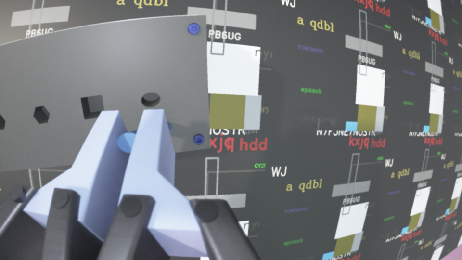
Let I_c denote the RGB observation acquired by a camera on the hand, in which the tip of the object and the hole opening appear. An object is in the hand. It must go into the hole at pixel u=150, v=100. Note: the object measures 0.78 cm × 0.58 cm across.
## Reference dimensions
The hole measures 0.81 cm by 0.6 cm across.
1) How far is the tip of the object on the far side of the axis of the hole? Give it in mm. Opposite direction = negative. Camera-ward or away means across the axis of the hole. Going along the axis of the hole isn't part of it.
12
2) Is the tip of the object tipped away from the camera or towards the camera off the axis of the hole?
away
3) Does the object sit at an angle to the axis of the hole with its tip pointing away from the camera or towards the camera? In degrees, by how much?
away, 15°
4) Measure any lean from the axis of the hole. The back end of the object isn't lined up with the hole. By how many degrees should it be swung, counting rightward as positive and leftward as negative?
+16°
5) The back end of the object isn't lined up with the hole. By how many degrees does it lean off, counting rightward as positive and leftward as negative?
-16°
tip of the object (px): [164, 127]
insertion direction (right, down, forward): [-0.27, -0.37, 0.89]
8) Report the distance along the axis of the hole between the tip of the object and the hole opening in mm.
Hard to tell when looking along the axis: about 0 to 9 mm. A look from the side would settle it.
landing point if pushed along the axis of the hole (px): [163, 126]
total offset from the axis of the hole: 13 mm
